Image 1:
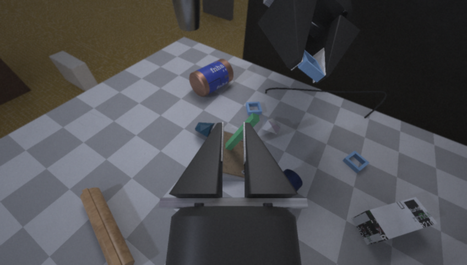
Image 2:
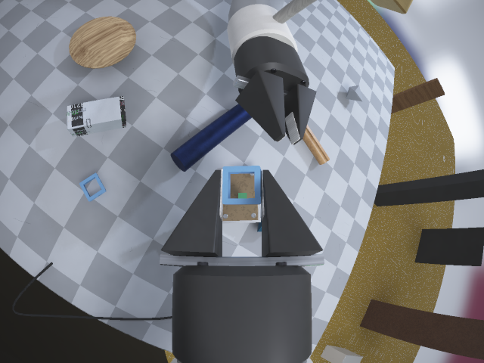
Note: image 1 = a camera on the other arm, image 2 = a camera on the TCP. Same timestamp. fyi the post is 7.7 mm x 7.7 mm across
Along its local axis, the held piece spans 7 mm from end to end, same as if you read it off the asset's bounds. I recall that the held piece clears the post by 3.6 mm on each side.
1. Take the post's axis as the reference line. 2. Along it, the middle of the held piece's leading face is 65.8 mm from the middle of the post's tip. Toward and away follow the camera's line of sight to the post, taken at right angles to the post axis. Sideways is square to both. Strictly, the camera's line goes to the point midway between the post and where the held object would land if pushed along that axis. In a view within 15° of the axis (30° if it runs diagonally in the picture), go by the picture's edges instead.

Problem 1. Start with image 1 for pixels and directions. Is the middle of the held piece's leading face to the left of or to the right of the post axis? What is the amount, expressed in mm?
2 mm right
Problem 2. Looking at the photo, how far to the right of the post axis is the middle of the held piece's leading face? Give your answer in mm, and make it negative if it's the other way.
2
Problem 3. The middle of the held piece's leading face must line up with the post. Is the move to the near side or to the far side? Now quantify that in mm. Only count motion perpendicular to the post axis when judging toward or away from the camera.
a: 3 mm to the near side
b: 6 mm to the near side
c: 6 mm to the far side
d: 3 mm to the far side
d
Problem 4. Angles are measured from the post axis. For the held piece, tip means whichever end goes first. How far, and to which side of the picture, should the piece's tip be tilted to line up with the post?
6° to the right
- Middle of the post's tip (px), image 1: (256, 116)
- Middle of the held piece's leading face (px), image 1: (304, 67)
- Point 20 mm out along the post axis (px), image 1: (268, 103)
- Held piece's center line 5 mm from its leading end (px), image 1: (310, 62)
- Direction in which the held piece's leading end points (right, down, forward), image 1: [-0.58, 0.52, 0.63]
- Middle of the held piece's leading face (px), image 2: (242, 186)
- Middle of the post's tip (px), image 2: (242, 197)
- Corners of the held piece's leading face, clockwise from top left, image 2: (224, 168), (260, 167), (261, 204), (224, 204)
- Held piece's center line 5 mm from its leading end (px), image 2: (241, 185)
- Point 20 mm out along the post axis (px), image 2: (242, 195)
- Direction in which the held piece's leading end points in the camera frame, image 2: [0.12, 0.12, 0.99]
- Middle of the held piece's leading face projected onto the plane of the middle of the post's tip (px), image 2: (242, 193)
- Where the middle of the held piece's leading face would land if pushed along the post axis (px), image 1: (256, 118)
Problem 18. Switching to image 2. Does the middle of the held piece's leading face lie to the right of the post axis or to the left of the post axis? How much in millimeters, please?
0 mm
